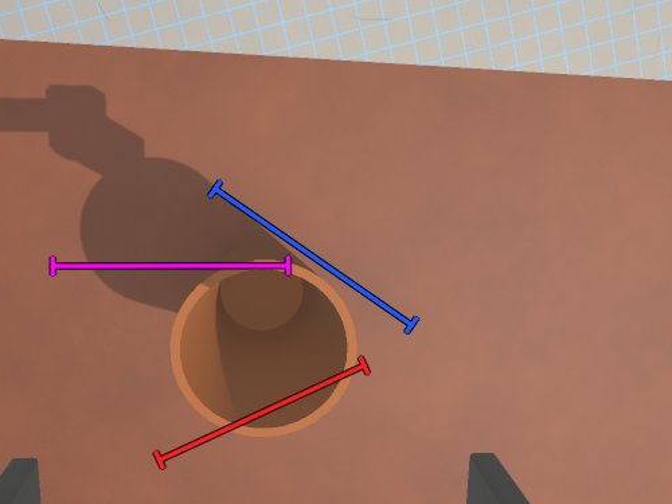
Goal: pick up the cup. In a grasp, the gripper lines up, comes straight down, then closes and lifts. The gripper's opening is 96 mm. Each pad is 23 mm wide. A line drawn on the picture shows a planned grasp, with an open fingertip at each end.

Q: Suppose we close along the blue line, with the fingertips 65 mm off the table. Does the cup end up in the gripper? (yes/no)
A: no
